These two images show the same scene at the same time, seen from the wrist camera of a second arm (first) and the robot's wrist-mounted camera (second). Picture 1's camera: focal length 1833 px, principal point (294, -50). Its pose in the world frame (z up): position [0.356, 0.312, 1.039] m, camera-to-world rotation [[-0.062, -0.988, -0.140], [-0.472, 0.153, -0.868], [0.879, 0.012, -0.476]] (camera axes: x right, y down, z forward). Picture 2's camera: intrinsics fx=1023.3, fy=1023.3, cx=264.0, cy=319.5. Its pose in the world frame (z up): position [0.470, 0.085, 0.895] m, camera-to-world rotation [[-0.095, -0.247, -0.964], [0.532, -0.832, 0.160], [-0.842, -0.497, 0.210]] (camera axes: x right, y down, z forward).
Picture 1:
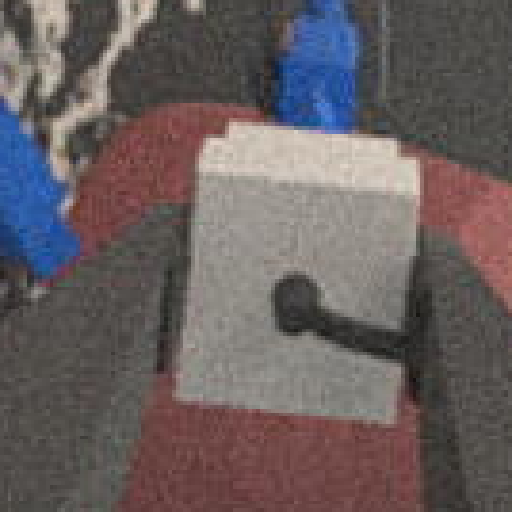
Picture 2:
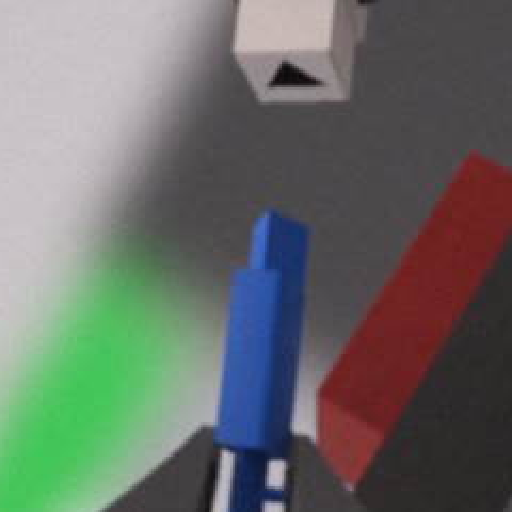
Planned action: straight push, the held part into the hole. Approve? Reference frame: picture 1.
Yes. It's lined up and straight, so push it straight in.
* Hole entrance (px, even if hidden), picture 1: (304, 219)
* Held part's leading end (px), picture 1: (311, 153)
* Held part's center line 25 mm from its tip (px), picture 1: (316, 105)
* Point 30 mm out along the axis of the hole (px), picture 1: (312, 146)
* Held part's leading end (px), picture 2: (277, 220)
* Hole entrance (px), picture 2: (293, 78)
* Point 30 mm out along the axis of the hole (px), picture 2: (275, 236)
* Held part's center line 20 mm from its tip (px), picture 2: (265, 332)
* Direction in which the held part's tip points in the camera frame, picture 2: [0.11, -0.97, 0.24]
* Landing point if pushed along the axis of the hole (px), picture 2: (293, 78)
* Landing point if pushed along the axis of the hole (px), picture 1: (303, 220)
